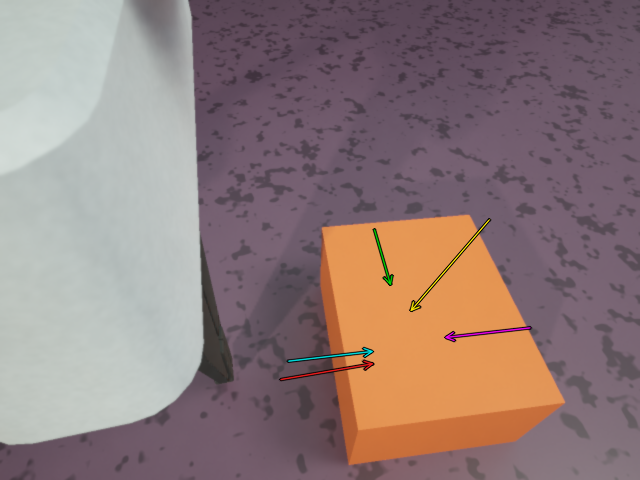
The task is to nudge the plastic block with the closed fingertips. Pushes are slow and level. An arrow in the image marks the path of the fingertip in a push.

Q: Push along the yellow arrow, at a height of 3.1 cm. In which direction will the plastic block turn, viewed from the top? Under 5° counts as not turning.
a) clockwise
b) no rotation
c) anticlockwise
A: c
